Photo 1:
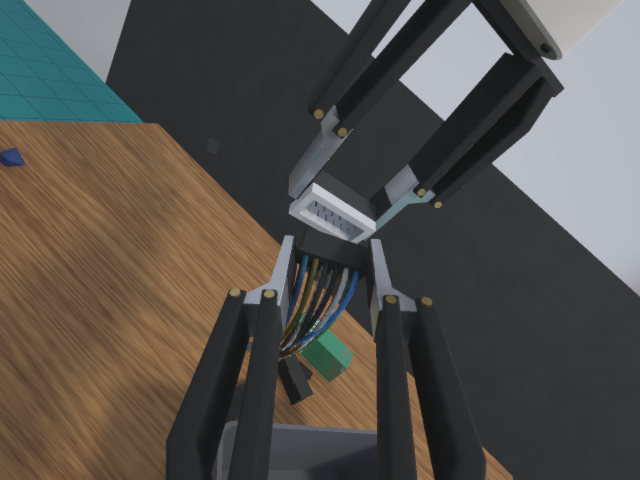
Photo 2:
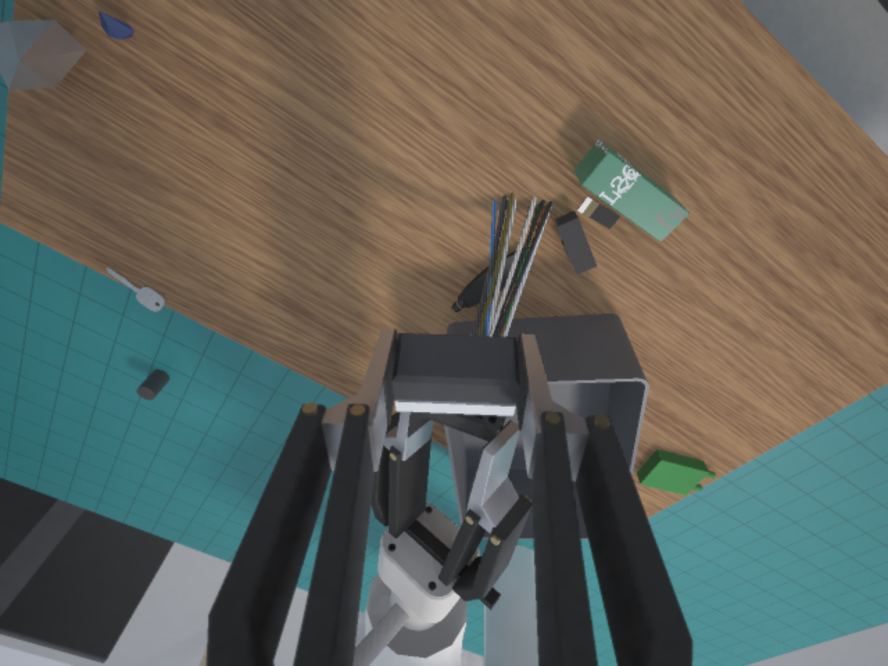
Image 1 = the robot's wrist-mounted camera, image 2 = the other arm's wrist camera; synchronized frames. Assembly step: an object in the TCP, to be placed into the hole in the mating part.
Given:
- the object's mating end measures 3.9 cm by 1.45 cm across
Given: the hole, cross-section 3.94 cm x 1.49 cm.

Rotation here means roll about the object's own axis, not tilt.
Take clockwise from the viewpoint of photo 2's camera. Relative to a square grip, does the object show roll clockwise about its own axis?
no
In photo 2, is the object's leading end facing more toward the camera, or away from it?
toward
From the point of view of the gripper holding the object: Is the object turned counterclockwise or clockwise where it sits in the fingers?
clockwise
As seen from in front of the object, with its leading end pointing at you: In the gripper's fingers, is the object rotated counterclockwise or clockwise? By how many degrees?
19° counterclockwise
